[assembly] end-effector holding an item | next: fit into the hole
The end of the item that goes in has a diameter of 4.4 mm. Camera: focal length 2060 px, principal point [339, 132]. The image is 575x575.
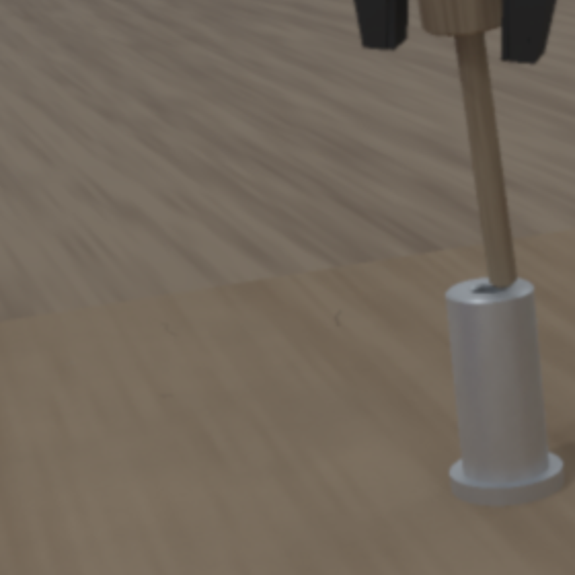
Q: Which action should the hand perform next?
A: Swing the item's tail end 2° to the right and 8° further from the camera, pivoting on its tip. Shift the item 2.2 mm to the left and 0.7 mm further from the camera. Then guide it straight in.
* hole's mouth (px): [489, 288]
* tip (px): [503, 284]
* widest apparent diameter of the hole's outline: 37 px
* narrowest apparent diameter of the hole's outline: 10 px
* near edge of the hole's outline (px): [489, 293]
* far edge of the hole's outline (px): [488, 283]
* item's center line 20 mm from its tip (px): [486, 161]
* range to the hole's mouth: 31.5 cm
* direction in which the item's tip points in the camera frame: [0.15, 0.94, 0.31]
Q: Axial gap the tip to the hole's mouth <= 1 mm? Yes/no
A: yes
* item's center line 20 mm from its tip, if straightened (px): [492, 155]
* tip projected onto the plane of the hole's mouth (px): [504, 288]
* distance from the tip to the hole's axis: 2.3 mm
